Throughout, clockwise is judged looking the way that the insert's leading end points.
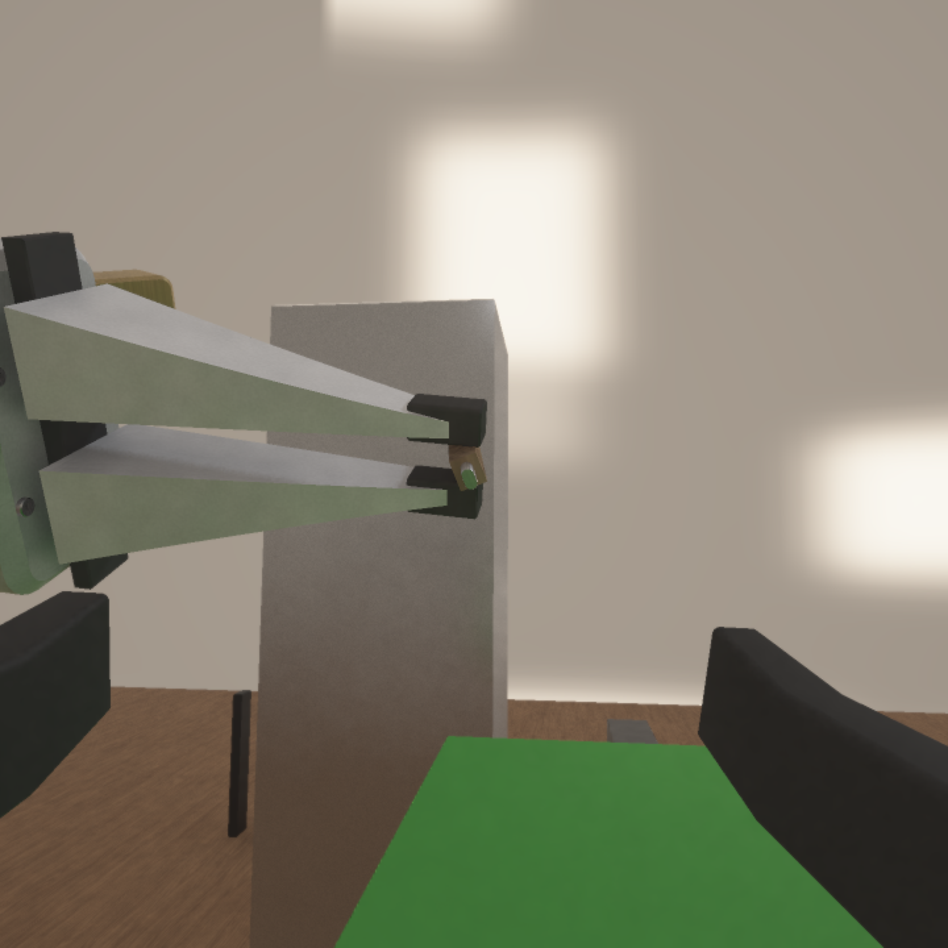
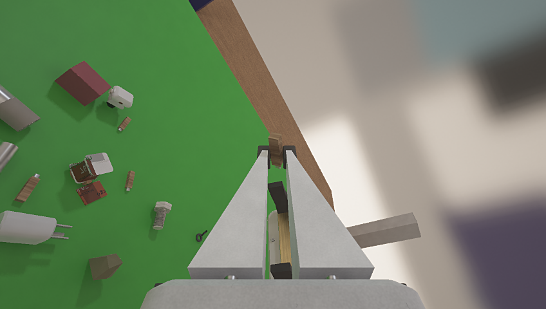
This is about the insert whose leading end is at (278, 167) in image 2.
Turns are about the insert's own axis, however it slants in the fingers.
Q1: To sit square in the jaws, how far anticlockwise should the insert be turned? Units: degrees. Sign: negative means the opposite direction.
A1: +23
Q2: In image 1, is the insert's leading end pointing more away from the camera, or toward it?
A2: Toward
